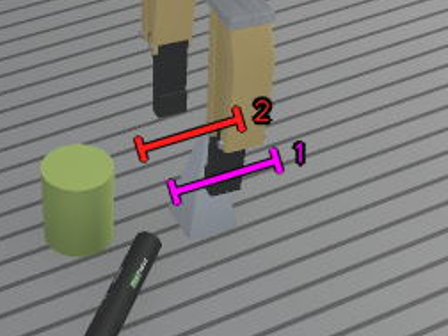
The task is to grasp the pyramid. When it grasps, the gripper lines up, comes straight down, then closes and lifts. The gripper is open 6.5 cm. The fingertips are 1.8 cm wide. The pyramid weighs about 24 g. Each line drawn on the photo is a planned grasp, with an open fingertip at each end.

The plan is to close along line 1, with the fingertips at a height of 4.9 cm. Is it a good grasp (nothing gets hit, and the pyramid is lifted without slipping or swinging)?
No
